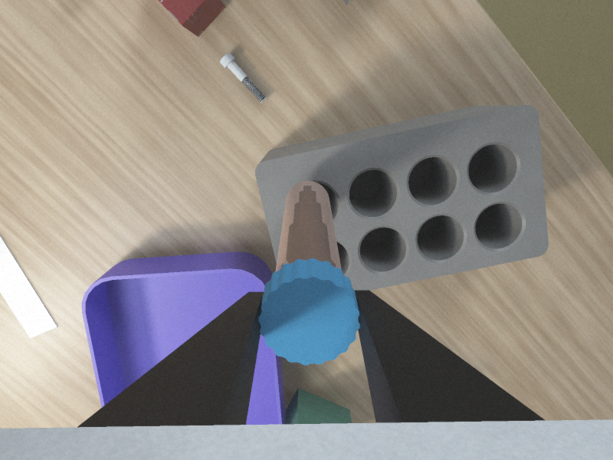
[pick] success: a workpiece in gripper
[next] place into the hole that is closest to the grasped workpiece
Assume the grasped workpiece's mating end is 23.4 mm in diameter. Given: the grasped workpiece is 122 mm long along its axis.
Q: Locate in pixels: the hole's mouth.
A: [314, 206]

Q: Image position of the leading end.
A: [307, 201]

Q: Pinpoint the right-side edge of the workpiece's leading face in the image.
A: [327, 201]

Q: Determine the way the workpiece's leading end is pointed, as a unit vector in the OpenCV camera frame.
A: [0.00, -0.34, 0.94]

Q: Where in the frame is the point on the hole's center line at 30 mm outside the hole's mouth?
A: [316, 218]

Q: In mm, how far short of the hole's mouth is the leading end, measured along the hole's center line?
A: Unclear from nearly end-on: about 4 to 31 mm. A side view would help.

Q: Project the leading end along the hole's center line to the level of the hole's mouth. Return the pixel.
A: [307, 197]

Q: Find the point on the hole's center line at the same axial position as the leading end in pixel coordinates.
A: [315, 210]

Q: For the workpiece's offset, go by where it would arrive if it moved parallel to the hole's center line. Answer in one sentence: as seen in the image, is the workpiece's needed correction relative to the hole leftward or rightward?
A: Its needed correction is rightward.

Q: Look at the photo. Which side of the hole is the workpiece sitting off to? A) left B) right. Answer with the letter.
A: A

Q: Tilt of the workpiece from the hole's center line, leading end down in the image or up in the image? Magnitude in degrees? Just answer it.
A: up, 5.3°

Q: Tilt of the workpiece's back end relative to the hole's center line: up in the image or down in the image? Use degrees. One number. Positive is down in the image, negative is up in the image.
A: +5.3

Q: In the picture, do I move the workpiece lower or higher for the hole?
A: Move it lower in the picture.

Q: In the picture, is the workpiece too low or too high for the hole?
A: It's too high in the picture.

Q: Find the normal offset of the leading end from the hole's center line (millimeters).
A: 6.5 mm
